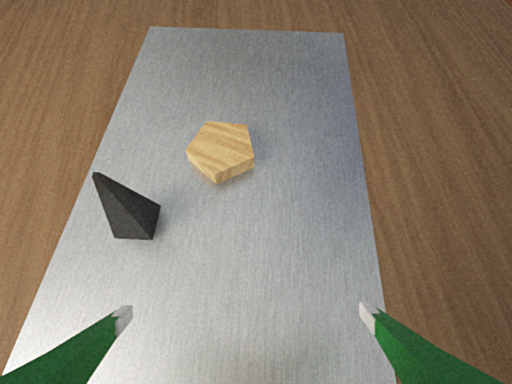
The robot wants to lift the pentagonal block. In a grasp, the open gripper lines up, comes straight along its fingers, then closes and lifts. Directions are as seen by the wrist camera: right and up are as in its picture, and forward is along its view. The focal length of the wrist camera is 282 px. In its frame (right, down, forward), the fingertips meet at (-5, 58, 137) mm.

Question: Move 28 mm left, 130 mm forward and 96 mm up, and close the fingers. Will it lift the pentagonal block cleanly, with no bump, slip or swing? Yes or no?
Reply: Yes
